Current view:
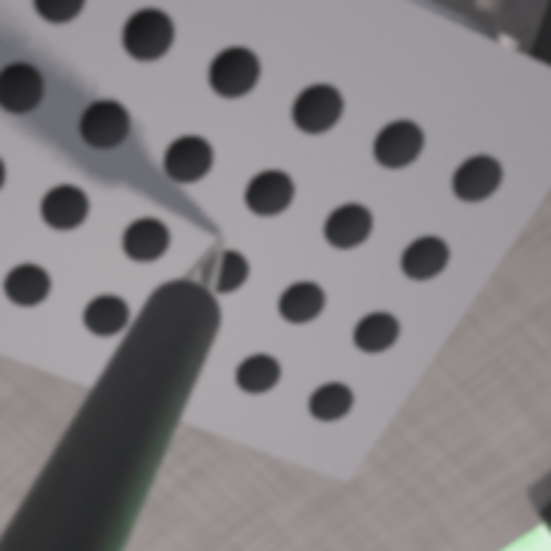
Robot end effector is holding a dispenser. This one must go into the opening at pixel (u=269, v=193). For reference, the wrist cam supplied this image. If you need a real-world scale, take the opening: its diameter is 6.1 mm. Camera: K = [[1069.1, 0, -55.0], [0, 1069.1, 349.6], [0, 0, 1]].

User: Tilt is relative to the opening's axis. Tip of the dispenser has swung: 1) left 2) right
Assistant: 2
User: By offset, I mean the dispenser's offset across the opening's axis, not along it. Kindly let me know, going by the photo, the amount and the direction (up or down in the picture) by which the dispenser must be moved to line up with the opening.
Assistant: Up, 5.6 mm
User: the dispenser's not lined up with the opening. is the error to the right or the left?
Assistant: to the left
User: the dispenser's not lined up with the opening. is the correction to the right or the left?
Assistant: to the right
